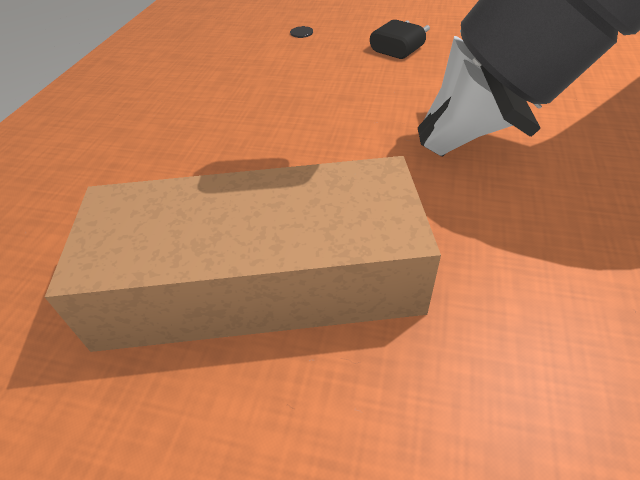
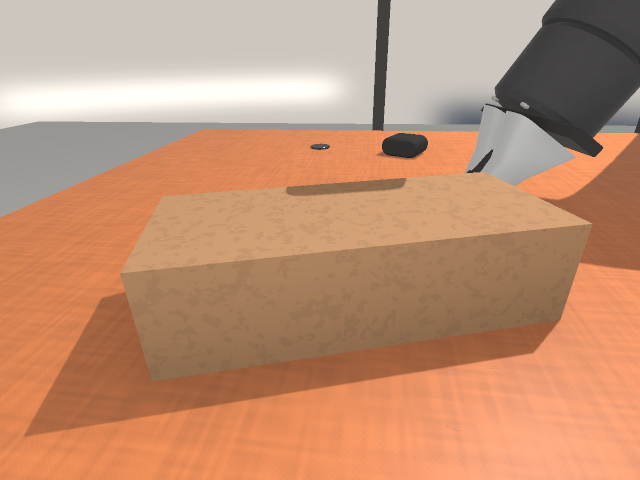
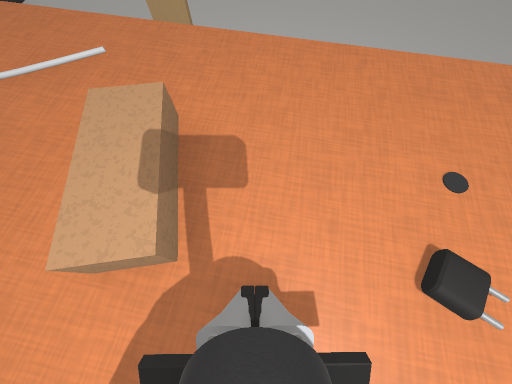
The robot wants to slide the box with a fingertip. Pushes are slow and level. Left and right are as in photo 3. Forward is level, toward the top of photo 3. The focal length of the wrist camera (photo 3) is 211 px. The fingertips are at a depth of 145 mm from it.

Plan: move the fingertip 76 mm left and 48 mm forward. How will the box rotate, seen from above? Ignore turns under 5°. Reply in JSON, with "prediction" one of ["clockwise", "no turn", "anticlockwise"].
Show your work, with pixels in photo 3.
The push goes from [254, 296] to [156, 228].
In photo 3, it goes mostly left.
The center of mass is at [130, 170]. Projected to the push's height, it's at [139, 178].
The push's line passes below the center of mass.
Pushing left, below the center of mass, turns it clockwise.
Answer: {"prediction": "clockwise"}
